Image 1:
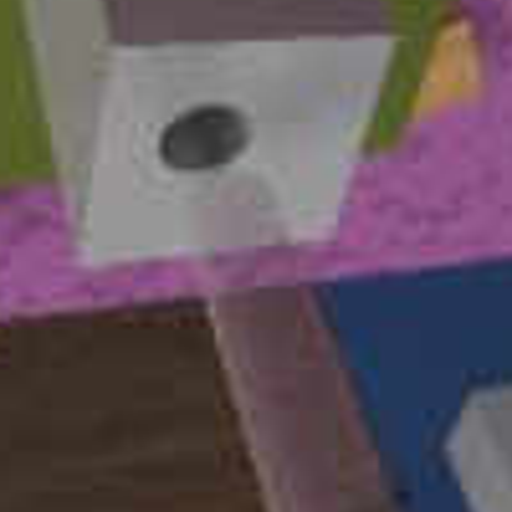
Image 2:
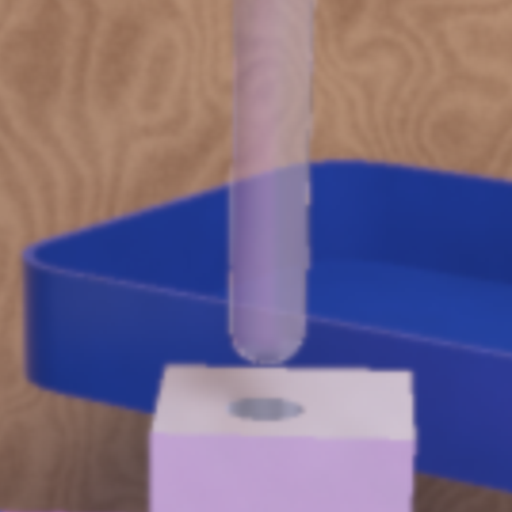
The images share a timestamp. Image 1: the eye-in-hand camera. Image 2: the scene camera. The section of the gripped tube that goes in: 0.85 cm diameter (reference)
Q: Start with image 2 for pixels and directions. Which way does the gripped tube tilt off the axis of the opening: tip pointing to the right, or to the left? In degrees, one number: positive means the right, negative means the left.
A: 0

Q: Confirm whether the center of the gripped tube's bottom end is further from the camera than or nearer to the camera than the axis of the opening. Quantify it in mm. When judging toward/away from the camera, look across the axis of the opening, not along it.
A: 0.1 mm further

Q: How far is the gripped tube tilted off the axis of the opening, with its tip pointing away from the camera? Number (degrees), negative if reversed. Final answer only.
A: 0
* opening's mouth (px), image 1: (205, 139)
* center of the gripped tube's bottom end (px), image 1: (220, 183)
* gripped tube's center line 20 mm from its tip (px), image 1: (282, 365)
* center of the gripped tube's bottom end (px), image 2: (266, 361)
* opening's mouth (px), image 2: (264, 409)
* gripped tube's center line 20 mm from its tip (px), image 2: (270, 185)
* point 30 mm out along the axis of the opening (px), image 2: (271, 145)
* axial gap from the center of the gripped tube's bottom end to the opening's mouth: 5.5 mm
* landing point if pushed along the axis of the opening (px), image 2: (265, 408)
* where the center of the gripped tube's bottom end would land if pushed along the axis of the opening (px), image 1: (206, 140)
